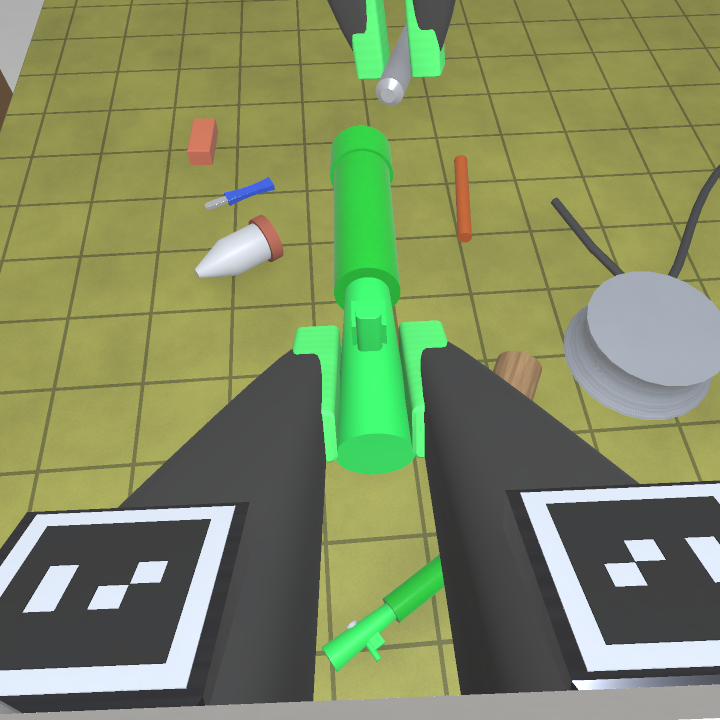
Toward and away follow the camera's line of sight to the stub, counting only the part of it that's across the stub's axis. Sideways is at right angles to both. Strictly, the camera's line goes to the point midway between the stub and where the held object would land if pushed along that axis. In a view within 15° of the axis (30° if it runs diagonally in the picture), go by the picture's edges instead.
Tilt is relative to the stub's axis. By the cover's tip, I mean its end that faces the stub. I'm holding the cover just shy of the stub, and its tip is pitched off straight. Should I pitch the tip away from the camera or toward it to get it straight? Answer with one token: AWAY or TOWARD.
TOWARD
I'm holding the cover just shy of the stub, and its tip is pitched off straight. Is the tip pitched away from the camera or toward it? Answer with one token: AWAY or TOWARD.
AWAY
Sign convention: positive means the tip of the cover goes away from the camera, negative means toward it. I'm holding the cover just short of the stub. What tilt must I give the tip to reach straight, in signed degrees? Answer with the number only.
-7
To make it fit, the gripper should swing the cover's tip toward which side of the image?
Right
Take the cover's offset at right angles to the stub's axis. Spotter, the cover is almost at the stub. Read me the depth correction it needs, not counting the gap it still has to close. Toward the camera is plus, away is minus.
+3.7 mm
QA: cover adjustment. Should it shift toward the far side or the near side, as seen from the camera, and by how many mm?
Near side, 3.7 mm
